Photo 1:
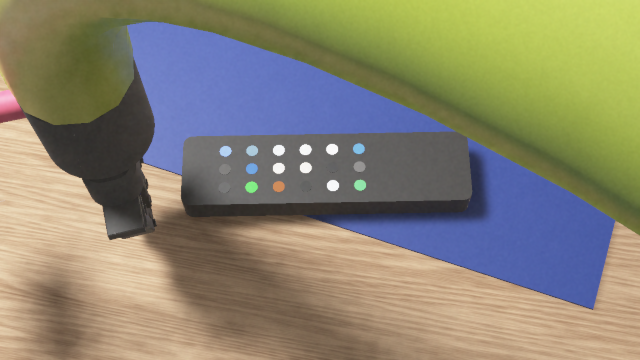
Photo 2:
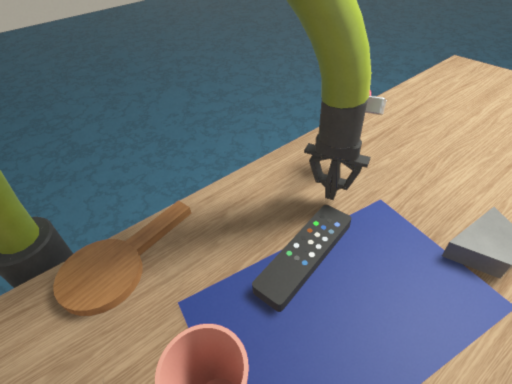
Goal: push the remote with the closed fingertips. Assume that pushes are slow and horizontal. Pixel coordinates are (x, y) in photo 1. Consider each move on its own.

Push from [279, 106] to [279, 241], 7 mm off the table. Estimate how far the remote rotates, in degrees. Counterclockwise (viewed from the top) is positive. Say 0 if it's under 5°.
46

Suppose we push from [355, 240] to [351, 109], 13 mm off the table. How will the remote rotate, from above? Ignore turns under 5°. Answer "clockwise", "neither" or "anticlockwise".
anticlockwise

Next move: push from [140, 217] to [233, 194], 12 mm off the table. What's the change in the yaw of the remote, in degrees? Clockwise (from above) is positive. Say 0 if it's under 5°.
0
